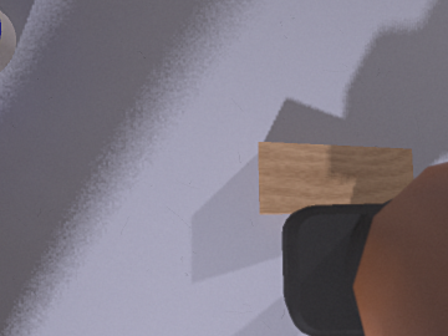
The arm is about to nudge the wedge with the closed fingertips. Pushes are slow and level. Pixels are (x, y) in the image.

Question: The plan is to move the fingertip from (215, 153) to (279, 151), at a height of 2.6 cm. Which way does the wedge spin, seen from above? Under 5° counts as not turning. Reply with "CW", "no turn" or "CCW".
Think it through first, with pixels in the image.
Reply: In the image, it goes mostly right.
The center of mass is at (316, 180). Projected to the push's height, it's at (320, 177).
The push's line passes above the center of mass.
Pushing right, above the center of mass, turns it clockwise.
Answer: CW
